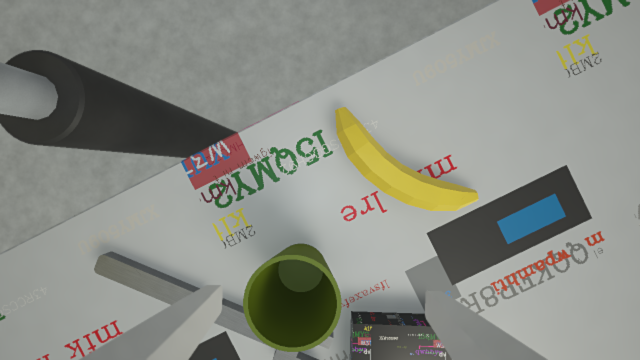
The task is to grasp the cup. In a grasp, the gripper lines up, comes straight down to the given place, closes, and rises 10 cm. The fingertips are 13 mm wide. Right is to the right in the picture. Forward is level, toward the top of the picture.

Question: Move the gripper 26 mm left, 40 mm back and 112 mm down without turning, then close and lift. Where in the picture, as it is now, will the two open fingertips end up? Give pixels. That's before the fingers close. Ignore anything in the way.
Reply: [237, 288] and [348, 291]

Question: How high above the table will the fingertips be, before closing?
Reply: 53 mm

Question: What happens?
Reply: It's held firmly, and lifts cleanly.

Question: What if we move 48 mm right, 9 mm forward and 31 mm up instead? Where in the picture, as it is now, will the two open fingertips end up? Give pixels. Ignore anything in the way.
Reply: [325, 309] and [592, 317]
